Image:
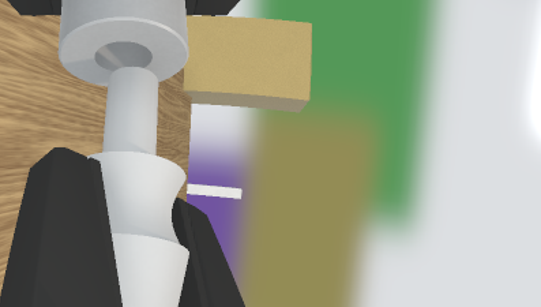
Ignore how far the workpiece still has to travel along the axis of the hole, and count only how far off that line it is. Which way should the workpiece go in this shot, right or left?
It should go left.

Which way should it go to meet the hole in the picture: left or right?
Left

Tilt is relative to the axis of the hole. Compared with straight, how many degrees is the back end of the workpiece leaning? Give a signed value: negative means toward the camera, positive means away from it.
-3.3°

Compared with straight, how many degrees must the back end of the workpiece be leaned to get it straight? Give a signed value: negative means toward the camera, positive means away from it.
+3.3°

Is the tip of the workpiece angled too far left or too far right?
Too far right

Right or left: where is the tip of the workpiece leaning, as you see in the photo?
right

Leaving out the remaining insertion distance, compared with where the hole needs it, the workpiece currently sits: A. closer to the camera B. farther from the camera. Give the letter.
B

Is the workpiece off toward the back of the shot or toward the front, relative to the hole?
Toward the back

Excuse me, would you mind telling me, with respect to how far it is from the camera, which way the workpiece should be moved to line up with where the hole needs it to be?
Nearer the camera
